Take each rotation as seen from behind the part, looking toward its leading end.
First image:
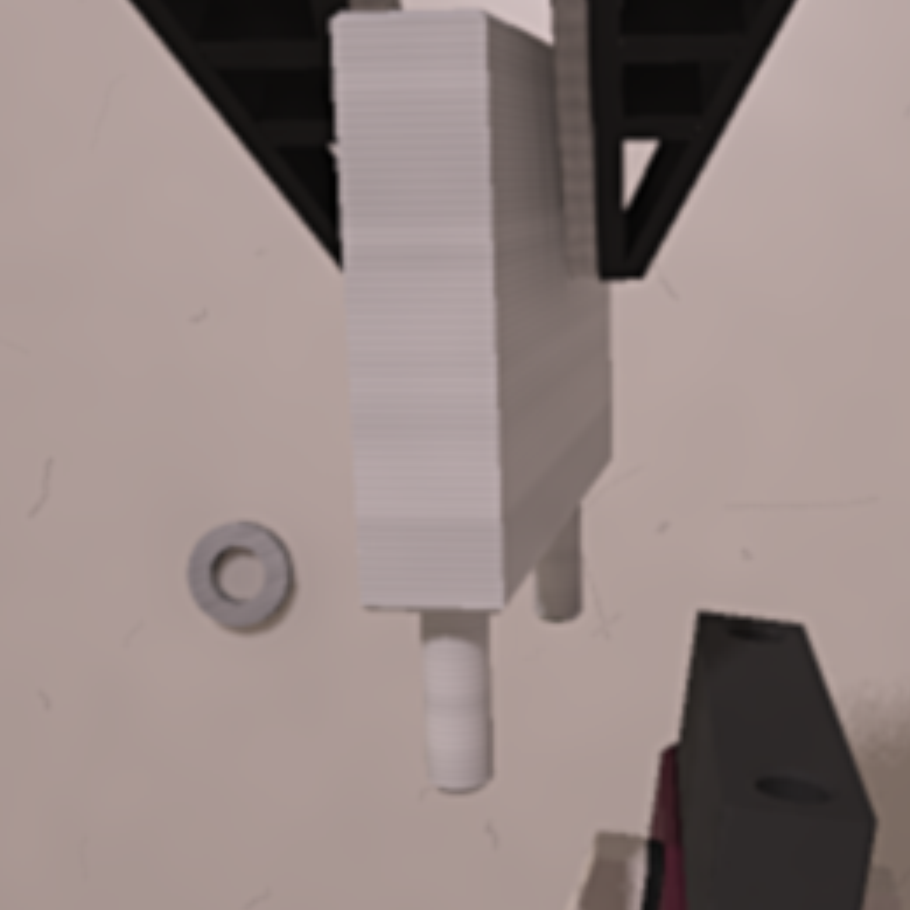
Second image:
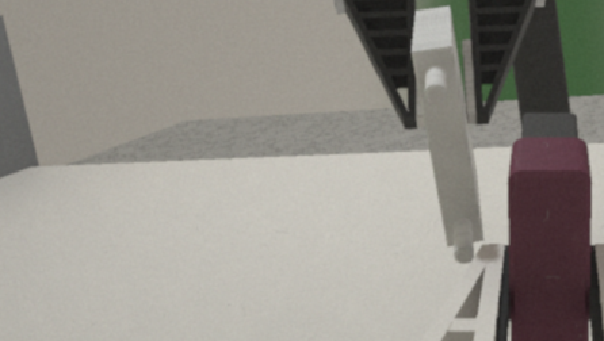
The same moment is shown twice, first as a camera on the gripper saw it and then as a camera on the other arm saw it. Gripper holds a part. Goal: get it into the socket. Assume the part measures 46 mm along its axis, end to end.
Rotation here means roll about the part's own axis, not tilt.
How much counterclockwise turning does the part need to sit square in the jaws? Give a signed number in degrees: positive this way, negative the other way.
6
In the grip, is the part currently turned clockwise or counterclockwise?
Clockwise
